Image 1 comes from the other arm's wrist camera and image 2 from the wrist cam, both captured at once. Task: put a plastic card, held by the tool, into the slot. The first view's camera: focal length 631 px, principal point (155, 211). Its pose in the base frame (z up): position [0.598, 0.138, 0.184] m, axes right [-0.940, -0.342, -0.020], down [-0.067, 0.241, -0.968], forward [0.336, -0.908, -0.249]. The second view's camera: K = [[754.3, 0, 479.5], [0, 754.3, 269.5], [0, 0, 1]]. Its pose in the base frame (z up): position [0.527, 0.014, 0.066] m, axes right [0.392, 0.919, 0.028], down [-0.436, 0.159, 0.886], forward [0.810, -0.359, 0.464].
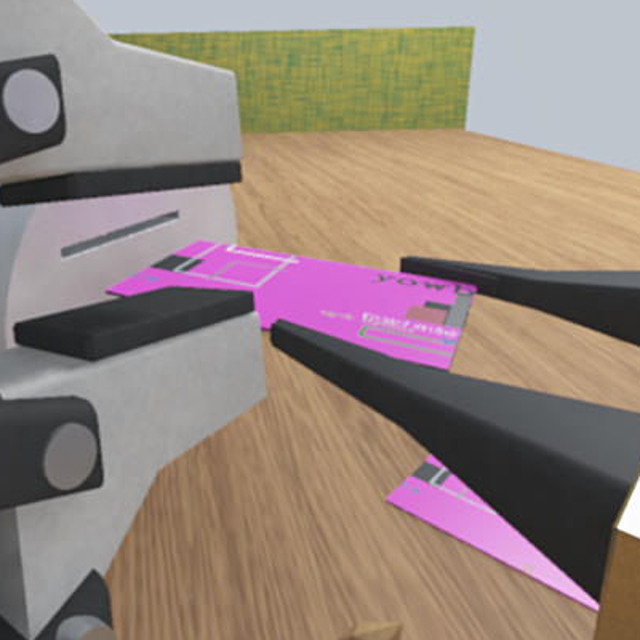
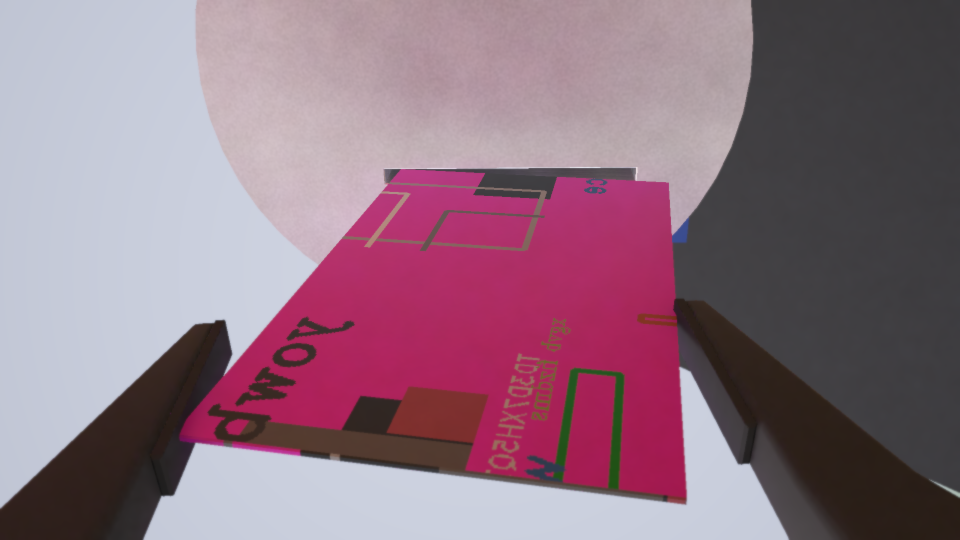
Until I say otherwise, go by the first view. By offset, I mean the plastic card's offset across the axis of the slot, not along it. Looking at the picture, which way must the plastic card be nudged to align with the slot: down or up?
Up
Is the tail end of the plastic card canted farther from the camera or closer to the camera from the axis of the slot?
Farther
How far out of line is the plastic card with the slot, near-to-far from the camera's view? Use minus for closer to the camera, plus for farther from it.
-2.1 mm
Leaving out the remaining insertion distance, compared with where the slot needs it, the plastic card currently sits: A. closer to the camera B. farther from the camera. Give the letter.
A
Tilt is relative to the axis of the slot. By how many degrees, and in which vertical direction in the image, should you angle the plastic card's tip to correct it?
3° up
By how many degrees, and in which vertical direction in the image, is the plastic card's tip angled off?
3° down
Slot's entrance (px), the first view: (126, 232)
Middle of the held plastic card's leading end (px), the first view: (156, 263)
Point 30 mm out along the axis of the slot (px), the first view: (200, 249)
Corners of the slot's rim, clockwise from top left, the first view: (61, 248), (179, 210), (179, 218), (61, 259)
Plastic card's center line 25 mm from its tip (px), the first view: (231, 277)
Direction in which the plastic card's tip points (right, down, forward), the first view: [-0.85, -0.12, 0.51]
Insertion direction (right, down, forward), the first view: [-0.77, -0.14, 0.62]
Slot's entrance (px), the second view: (509, 175)
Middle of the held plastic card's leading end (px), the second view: (530, 177)
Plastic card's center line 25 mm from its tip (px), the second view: (510, 227)
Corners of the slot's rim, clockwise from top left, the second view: (384, 169), (636, 167), (635, 181), (385, 183)
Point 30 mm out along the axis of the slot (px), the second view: (505, 231)
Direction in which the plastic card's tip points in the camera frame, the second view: [0.20, -0.45, 0.87]
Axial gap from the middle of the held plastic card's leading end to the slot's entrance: 16.8 mm
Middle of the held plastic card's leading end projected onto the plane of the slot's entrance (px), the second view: (530, 150)
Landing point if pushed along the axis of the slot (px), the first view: (117, 253)
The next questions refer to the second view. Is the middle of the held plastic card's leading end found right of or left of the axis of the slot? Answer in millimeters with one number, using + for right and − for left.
+4.6
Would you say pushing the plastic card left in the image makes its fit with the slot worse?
No
